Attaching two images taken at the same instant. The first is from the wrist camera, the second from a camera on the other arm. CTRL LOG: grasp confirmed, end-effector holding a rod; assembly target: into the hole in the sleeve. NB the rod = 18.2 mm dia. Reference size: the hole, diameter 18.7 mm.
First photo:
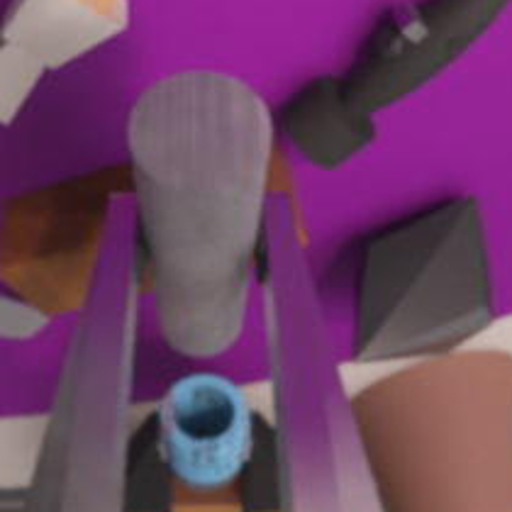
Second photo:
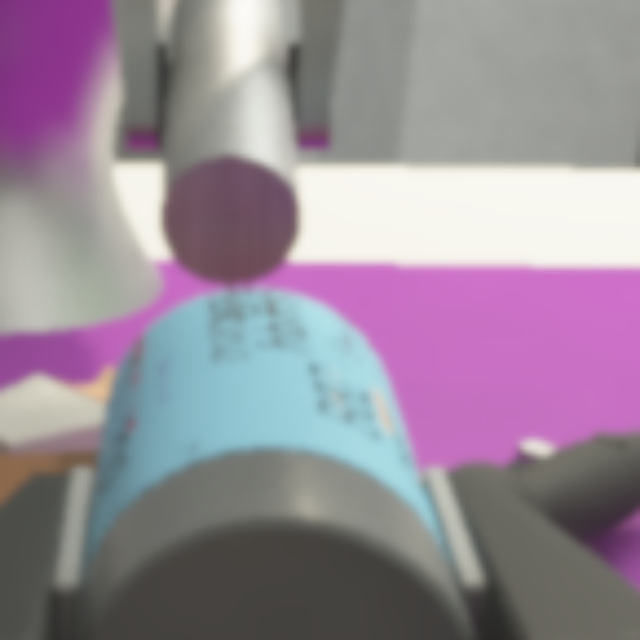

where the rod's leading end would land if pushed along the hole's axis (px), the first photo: (204, 418)
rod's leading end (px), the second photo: (230, 221)
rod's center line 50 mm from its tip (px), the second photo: (227, 83)
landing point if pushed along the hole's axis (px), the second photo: (249, 406)
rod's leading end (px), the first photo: (200, 318)
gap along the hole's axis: 68 mm
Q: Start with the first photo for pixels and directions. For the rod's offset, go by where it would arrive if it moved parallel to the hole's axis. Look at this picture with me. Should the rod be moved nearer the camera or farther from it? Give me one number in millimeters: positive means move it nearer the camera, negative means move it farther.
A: -2 mm
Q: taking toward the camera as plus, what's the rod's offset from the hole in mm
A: +2 mm
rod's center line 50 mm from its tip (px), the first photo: (200, 230)
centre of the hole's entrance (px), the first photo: (203, 412)
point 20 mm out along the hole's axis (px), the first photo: (203, 388)
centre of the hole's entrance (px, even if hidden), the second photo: (248, 426)
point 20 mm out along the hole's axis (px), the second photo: (241, 355)
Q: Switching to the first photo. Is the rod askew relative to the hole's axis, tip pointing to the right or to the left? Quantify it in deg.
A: 0 degrees
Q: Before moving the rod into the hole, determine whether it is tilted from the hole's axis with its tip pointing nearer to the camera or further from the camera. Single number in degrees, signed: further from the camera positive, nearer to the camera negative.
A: 11
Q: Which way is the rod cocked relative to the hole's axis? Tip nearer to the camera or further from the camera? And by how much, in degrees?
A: further, 11 degrees
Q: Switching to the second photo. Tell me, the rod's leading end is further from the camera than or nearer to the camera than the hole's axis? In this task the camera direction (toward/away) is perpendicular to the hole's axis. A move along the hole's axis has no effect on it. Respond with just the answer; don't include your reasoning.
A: nearer
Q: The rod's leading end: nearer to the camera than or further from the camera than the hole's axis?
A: nearer
